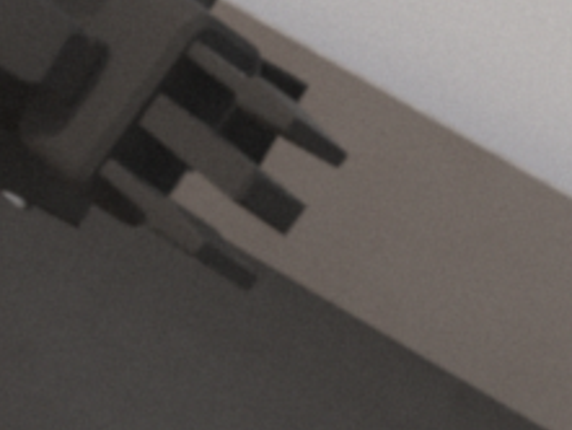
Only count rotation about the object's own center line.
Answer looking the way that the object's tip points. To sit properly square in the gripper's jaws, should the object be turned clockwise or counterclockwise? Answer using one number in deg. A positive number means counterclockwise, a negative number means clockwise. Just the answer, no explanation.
-5
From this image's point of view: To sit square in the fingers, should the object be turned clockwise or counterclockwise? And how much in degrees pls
5 degrees counterclockwise
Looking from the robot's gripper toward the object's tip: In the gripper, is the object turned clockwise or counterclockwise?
counterclockwise
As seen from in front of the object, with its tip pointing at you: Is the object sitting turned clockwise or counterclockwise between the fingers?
clockwise
